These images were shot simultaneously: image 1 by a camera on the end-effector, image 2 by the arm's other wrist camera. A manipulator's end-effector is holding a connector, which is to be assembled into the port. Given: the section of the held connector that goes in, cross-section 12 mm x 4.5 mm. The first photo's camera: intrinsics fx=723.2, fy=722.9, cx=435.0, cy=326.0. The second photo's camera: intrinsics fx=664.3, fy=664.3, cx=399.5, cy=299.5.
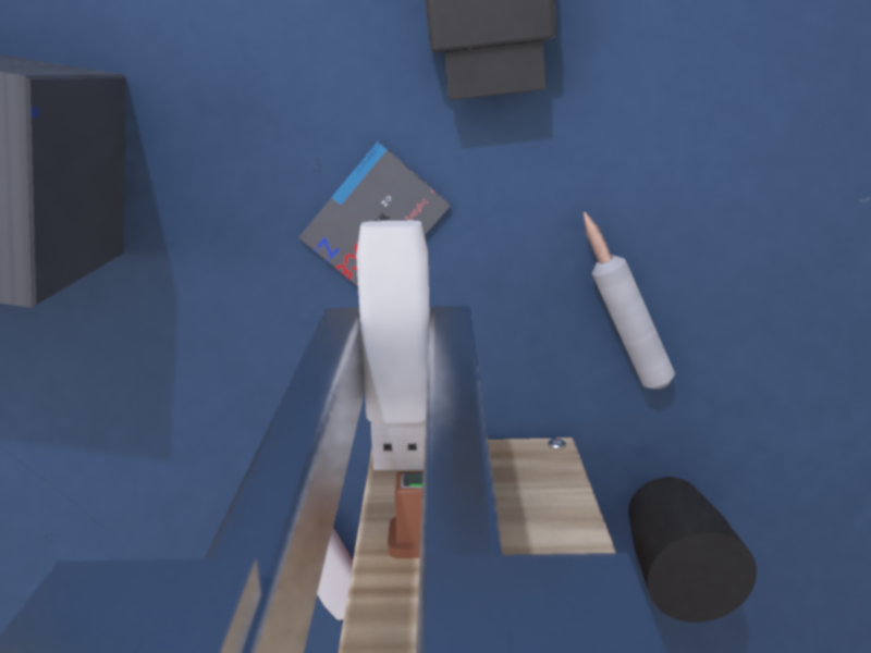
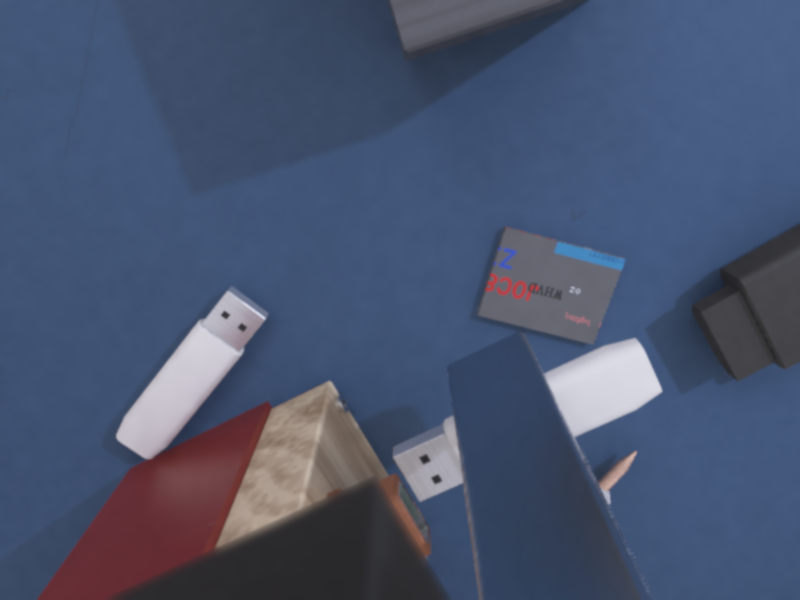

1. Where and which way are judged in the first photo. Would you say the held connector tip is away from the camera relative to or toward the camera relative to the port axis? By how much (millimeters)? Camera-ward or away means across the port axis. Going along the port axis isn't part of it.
4 mm away
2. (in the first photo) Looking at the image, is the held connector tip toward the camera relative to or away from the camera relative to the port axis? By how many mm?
4 mm away
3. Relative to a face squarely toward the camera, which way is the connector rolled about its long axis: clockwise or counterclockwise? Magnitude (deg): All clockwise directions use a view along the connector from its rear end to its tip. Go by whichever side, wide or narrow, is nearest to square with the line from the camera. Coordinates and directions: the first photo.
4° clockwise
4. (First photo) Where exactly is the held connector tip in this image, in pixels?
[401, 465]
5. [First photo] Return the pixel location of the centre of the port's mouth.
[432, 480]
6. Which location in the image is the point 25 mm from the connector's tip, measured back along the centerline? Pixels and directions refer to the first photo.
[396, 359]
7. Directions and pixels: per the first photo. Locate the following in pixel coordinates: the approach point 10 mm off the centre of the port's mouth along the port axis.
[430, 438]
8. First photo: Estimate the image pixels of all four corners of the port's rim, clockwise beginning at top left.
[403, 474], [460, 473], [461, 485], [402, 486]
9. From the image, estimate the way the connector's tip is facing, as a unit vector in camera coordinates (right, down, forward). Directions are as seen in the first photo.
[0.02, 0.94, 0.33]
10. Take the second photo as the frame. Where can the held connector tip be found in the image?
[406, 474]
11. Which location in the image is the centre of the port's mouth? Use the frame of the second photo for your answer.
[413, 512]
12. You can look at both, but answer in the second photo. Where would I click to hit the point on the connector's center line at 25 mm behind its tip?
[515, 425]
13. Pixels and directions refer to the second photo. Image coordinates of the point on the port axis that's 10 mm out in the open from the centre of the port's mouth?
[457, 493]
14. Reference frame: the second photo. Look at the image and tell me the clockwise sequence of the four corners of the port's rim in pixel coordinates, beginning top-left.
[399, 482], [427, 527], [428, 543], [399, 496]
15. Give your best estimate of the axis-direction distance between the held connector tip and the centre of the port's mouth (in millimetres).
2
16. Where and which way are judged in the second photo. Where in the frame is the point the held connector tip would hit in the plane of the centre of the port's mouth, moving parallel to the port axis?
[399, 477]
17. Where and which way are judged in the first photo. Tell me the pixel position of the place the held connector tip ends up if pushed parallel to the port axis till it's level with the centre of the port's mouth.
[401, 471]
